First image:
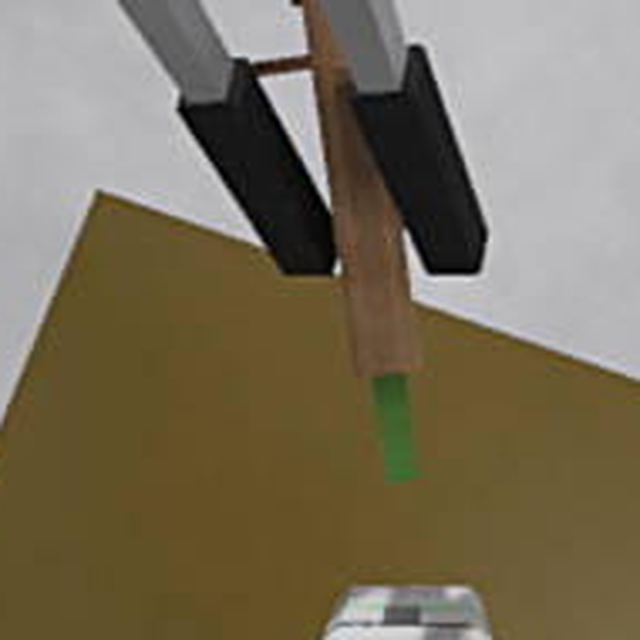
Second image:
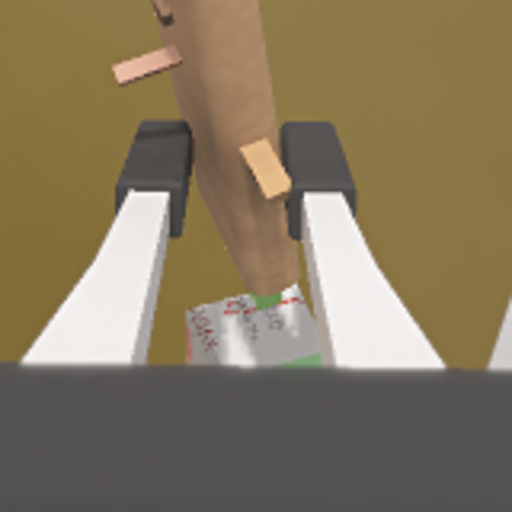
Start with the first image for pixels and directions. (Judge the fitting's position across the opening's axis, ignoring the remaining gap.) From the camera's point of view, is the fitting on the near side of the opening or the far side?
The far side.
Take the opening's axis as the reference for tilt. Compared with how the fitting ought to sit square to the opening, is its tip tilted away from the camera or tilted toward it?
Away from the camera
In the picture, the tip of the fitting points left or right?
right
